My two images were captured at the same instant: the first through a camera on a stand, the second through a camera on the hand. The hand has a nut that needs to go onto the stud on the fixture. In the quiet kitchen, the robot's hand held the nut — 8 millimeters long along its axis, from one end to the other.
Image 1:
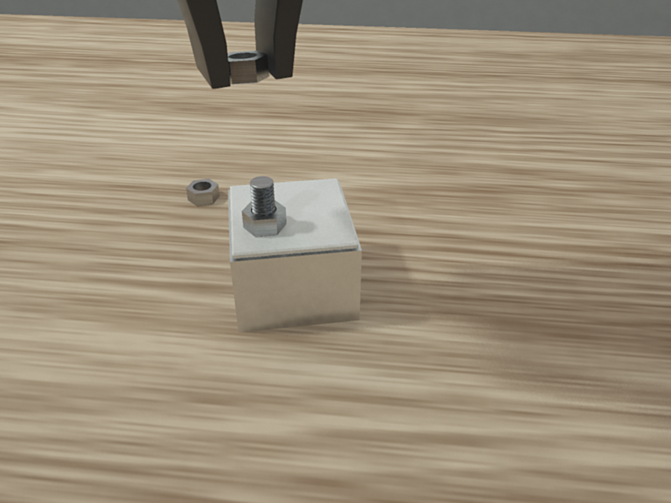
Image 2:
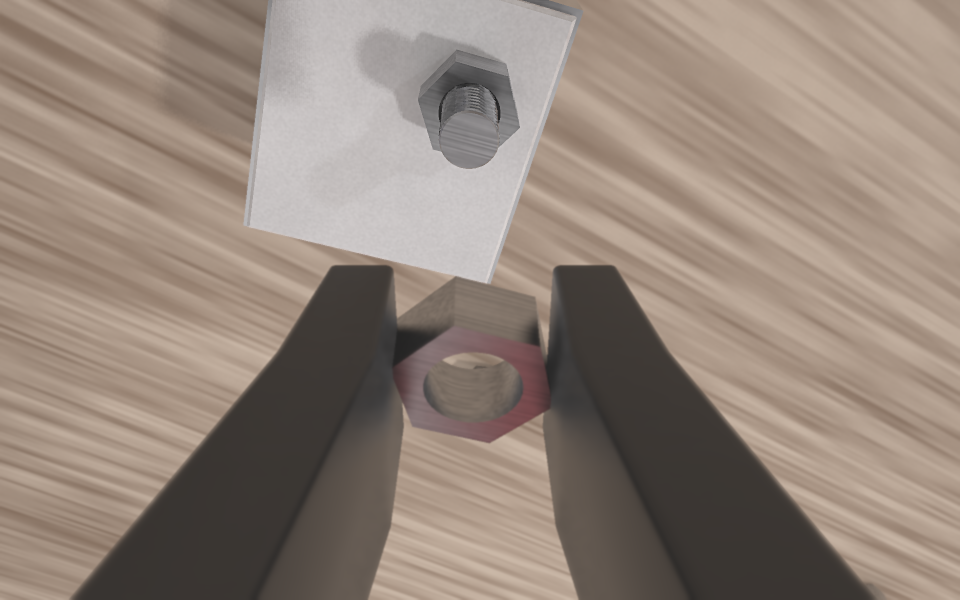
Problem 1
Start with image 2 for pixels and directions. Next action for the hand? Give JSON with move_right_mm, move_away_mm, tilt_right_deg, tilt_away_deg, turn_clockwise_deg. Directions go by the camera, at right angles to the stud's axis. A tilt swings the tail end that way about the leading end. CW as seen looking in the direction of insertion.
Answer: {"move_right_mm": -0.8, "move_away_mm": -9.0, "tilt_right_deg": 0, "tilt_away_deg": -6, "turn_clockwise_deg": 0}
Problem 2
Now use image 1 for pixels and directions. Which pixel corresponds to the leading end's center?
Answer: (245,78)
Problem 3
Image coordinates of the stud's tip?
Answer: (261,181)
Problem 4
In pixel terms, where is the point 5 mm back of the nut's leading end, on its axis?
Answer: (243,65)
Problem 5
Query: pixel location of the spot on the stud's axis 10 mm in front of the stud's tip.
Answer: (259,159)
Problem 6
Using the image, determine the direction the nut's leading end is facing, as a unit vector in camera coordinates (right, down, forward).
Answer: [0.04, 0.87, 0.50]
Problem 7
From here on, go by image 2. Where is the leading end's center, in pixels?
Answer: (473,336)
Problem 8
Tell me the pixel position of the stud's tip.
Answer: (469,141)
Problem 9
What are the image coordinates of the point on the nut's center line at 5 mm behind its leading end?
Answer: (473,366)
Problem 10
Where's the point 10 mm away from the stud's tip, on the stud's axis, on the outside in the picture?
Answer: (468,165)
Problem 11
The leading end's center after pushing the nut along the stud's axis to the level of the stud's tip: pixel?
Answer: (473,193)
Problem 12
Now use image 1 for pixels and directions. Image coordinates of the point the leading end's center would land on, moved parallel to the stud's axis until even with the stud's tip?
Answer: (253,172)
